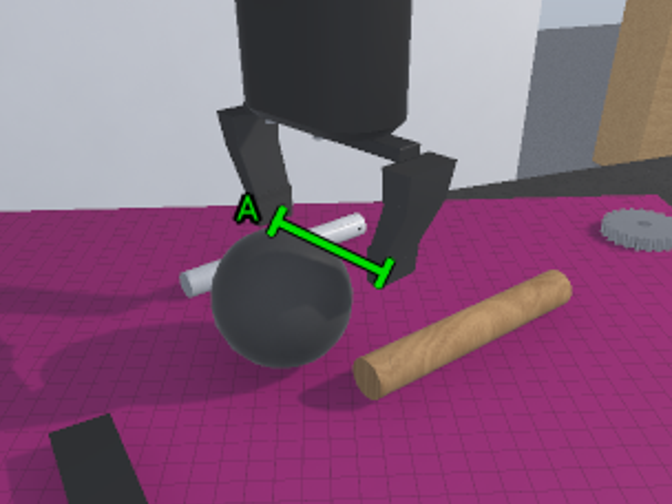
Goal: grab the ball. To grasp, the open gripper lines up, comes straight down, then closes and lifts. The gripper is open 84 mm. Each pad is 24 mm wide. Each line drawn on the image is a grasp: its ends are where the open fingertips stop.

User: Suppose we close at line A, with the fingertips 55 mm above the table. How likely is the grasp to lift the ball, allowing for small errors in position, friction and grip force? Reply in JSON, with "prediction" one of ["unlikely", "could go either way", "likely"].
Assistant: {"prediction": "unlikely"}
